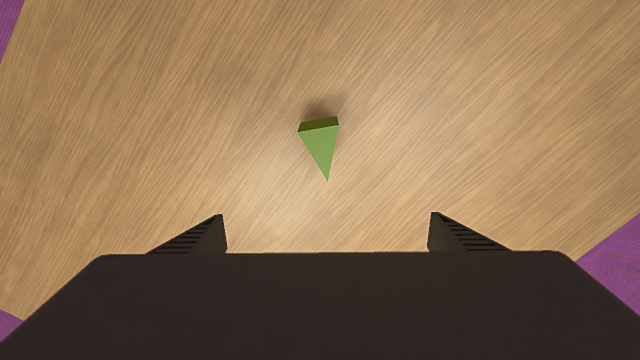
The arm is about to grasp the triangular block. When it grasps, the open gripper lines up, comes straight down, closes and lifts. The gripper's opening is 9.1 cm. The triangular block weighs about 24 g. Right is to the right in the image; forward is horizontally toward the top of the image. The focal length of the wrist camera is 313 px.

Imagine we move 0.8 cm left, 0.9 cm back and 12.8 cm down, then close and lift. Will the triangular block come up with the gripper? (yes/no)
yes

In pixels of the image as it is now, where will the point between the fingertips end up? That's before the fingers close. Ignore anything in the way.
(316, 159)

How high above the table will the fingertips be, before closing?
2.6 cm
